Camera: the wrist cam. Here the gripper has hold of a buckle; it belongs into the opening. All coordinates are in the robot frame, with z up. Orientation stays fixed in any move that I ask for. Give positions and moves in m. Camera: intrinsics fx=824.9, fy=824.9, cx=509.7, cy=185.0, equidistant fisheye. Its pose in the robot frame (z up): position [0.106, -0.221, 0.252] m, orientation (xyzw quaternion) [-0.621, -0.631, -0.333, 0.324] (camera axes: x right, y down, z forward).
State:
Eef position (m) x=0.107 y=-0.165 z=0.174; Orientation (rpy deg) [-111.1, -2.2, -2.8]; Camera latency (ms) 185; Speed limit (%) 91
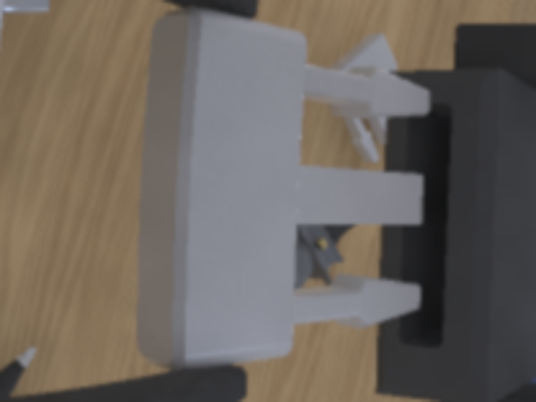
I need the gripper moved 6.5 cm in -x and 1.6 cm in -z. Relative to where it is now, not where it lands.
x=-0.065 y=0.000 z=-0.016
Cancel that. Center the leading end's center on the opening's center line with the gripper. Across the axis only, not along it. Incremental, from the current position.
x=0.004 y=0.000 z=0.002
